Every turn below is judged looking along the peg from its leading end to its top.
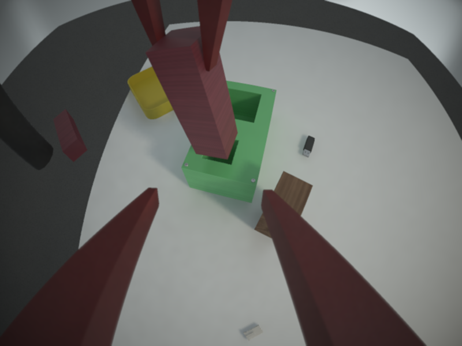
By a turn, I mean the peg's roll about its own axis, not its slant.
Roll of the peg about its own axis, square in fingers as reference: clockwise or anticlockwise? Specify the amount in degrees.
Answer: 11° clockwise

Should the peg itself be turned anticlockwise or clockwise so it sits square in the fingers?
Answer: Anticlockwise
